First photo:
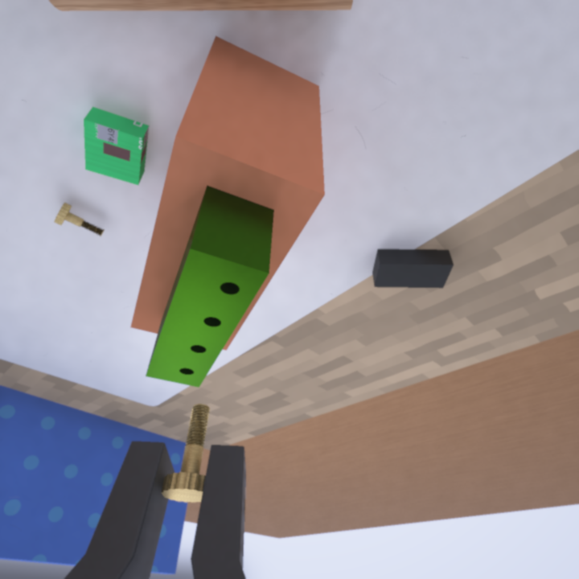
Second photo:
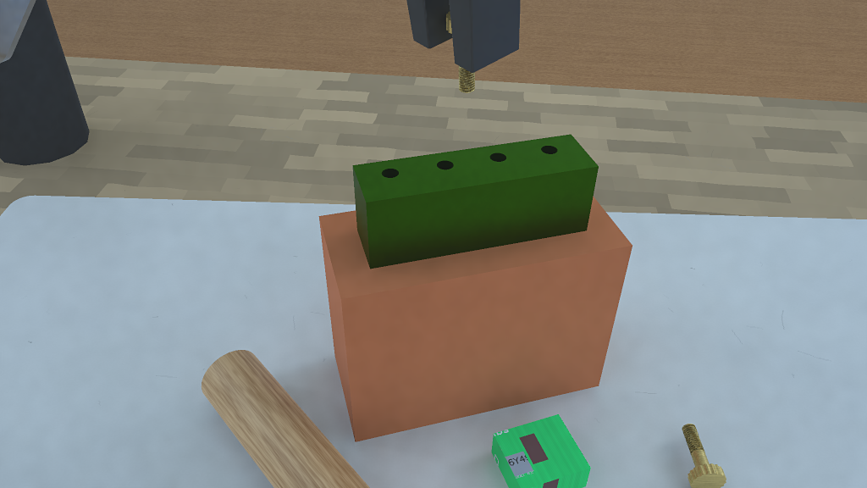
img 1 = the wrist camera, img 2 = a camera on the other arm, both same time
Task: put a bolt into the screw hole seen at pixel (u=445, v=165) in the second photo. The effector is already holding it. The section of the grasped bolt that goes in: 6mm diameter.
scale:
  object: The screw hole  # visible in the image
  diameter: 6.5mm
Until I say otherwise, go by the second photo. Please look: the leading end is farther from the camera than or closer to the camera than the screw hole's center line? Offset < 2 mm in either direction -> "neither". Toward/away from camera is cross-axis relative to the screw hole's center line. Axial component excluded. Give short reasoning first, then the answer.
The second photo: leading end at [466, 89], screw hole at [445, 165]
The first photo: leading end at [201, 407], screw hole at [212, 322]
Let g be the gap along the axis, d the offset away from the second photo's camera, and s the offset to the right in the second photo
s ≈ 7.1 mm
In the second photo it looks 27.4 mm out along the axis: 0.84 g + 0.54 d - 0.01 s = 27.4
In the first photo it looks 1.5 mm across the axis (right is positive): 0.88 d - 0.47 s = 1.5
Solving: g = 29.2 mm, d = 5.5 mm
Answer: farther
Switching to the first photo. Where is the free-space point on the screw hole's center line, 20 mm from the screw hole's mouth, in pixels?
[203, 370]
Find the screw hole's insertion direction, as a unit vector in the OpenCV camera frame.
[0.03, -0.77, 0.64]
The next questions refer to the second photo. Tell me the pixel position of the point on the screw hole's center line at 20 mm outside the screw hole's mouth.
[446, 118]
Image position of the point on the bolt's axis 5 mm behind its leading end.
[466, 76]
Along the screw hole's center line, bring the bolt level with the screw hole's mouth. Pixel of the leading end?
[463, 158]
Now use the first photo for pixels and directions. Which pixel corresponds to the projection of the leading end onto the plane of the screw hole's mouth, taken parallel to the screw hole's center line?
[214, 335]
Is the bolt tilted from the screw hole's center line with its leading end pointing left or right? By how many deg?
0°
